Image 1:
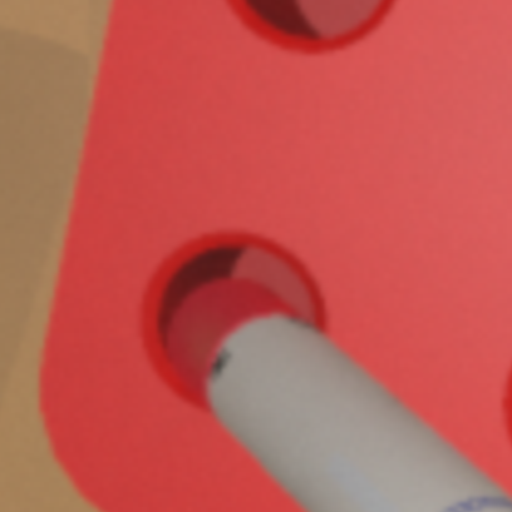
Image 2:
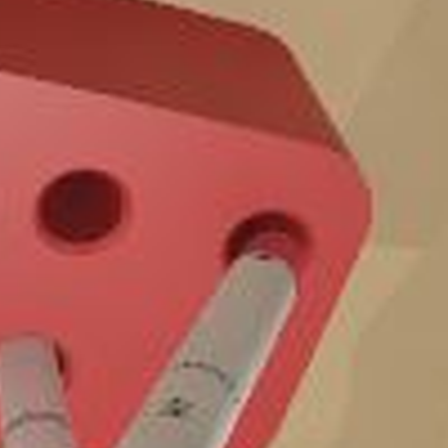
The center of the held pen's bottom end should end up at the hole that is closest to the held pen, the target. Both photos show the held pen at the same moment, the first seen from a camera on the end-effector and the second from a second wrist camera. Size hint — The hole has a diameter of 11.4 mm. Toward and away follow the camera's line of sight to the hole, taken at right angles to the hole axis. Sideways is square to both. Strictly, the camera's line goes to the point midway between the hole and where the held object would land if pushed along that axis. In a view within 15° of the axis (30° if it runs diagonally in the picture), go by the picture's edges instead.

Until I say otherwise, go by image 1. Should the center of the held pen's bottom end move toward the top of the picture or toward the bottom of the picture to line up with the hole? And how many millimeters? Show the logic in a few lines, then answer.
Leading end at (227, 336), hole at (234, 323)
Gap along the axis ≈ 3.7 mm
Pushed straight in, it lands at (235, 332)
Its miss has a component of 9.0 px toward the bottom of the picture
Scale that way ≈ 13.69 px/mm
Offset = 9.0 / 13.69 = 0.7 mm
Answer: 0.7 mm up

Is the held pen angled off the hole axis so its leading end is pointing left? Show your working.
Leading end at (227, 336)
30 mm back along its center line: (360, 463)
If it were straight, that would be at (153, 372)
The difference has a component of 196.2 px right
At about 16.15 px/mm, that's 196.2 / 16.15 = 12.1 mm
Its rear end leans asin(12.1 / 30) = 24° that way, so its leading end points left
Answer: Yes

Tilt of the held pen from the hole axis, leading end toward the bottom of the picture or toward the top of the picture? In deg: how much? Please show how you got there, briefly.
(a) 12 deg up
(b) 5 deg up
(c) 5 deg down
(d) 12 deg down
Leading end at (227, 336)
30 mm back along its center line: (360, 463)
If it were straight, that would be at (153, 372)
The difference has a component of 98.0 px toward the bottom of the picture
At about 15.93 px/mm, that's 98.0 / 15.93 = 6.2 mm
Its rear end leans asin(6.2 / 30) = 12° that way, so its leading end points toward the top of the picture
Answer: a

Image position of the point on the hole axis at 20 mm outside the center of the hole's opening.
(189, 344)

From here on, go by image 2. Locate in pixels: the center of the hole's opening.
(268, 251)

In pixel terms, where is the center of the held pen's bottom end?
(274, 261)

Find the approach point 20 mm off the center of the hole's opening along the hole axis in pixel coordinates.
(303, 332)

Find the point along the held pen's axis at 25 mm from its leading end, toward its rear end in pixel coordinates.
(241, 322)

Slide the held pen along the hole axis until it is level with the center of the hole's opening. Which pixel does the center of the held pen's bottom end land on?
(268, 247)
